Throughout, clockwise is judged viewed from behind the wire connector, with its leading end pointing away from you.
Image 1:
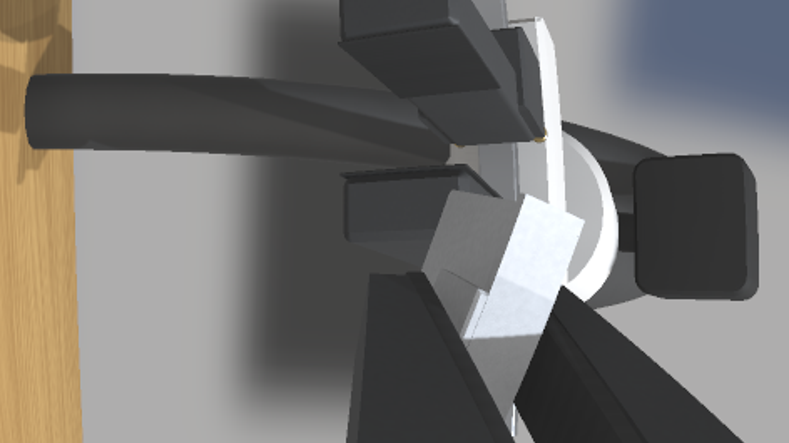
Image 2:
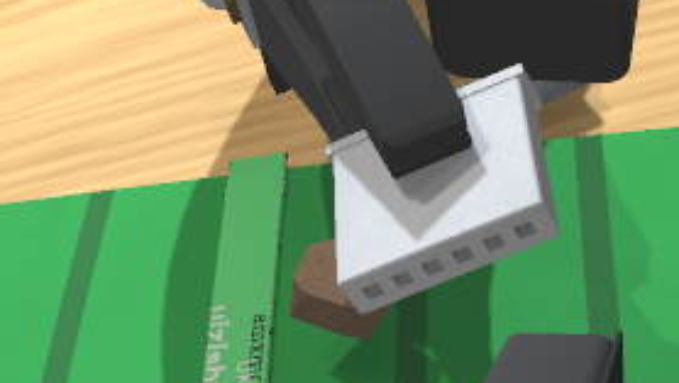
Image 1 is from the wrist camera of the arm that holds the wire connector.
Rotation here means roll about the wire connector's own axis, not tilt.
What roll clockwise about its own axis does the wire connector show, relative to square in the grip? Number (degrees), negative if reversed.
16

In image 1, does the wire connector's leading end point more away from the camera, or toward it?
away
